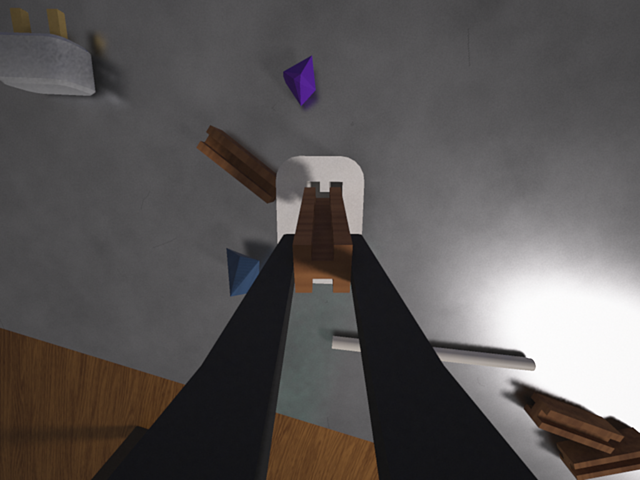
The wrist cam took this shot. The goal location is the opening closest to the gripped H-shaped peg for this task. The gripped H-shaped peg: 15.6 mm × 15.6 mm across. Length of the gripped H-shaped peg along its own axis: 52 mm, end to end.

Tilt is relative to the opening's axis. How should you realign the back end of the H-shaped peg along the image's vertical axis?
Tilt it up
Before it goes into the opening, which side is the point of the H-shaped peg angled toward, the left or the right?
It's angled toward the left.
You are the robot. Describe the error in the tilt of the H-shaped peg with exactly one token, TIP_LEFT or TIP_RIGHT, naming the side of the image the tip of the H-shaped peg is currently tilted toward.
TIP_LEFT
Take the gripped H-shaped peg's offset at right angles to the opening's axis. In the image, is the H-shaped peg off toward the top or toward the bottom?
Bottom
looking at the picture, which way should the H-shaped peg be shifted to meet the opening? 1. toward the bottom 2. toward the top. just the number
2
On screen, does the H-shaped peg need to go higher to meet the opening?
Yes
